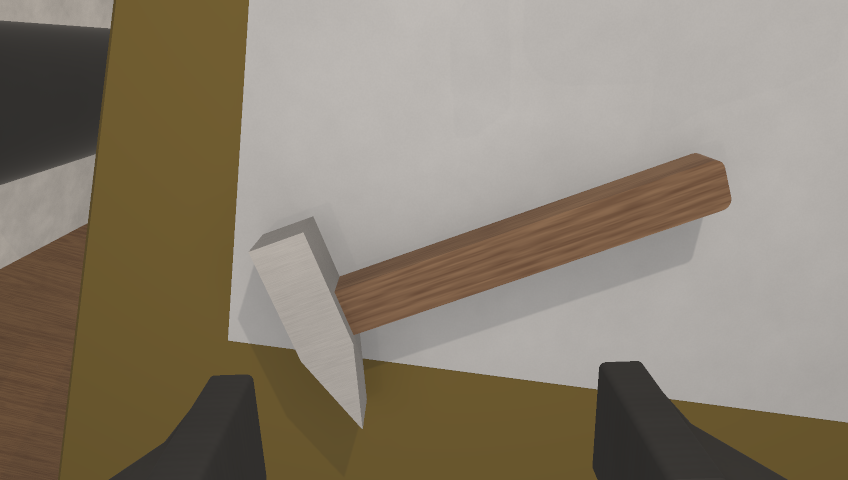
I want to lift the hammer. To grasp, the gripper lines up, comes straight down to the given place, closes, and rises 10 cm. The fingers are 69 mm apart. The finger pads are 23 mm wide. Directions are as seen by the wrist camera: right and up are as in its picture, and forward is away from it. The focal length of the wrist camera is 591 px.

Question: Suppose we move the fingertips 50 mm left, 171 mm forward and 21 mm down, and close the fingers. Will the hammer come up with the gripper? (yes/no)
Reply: yes

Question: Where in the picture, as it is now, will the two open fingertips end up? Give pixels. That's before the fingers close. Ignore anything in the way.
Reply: (255, 361) and (394, 356)

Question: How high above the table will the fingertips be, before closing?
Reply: 10 mm

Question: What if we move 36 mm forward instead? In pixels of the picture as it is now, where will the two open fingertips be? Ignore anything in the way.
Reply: (298, 385) and (555, 376)

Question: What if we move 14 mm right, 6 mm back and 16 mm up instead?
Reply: (323, 358) and (673, 346)

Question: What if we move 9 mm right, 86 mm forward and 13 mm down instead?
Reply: (353, 387) and (548, 380)
